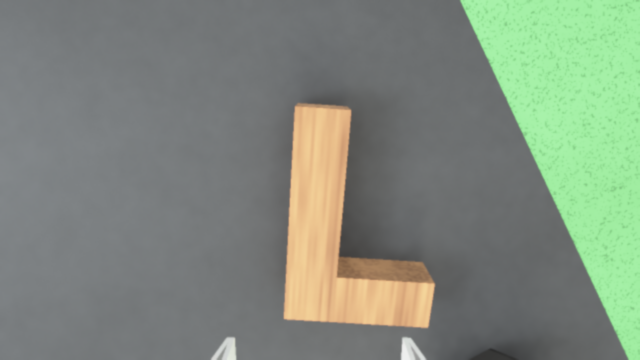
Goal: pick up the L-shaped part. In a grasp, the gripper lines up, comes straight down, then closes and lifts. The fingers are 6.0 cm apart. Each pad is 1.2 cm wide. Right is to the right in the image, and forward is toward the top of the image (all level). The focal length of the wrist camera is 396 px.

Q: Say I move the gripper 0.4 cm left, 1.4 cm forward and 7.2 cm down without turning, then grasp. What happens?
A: It's held firmly, and lifts cleanly.

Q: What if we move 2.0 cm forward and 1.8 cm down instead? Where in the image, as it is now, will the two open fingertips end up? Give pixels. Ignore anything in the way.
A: (242, 278) and (395, 278)

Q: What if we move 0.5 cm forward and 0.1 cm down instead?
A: (235, 338) and (401, 339)

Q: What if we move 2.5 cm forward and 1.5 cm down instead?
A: (239, 269) and (397, 269)

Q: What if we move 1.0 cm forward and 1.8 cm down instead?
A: (243, 301) and (393, 301)

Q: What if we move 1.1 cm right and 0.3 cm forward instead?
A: (265, 346) and (431, 346)
